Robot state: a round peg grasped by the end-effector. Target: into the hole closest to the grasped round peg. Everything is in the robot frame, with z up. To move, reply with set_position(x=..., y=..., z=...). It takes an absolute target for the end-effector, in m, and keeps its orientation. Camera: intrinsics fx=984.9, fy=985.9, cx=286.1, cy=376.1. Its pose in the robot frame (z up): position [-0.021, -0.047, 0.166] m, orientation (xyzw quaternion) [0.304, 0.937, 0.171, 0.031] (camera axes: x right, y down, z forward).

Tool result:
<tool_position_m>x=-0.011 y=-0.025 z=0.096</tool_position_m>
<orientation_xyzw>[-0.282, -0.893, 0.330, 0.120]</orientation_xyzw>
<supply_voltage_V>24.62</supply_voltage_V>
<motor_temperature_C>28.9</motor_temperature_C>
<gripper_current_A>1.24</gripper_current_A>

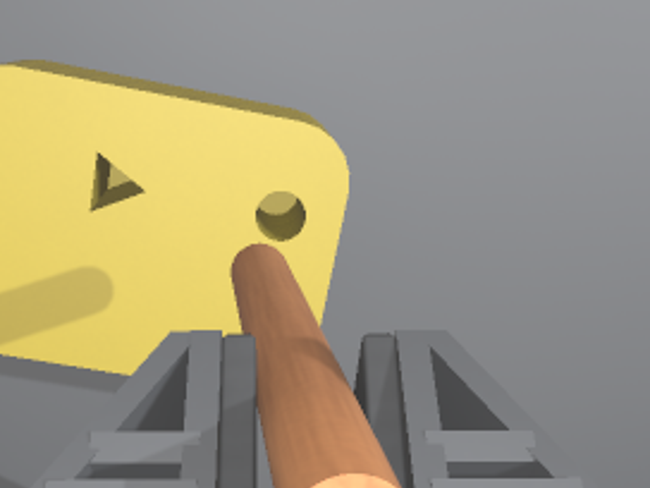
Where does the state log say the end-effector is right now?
x=-0.011 y=-0.025 z=0.096
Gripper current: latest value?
1.24 A
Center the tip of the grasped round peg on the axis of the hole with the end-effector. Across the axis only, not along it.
set_position(x=-0.015, y=-0.025, z=0.096)
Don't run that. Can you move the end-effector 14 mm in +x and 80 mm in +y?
set_position(x=0.003, y=0.055, z=0.096)
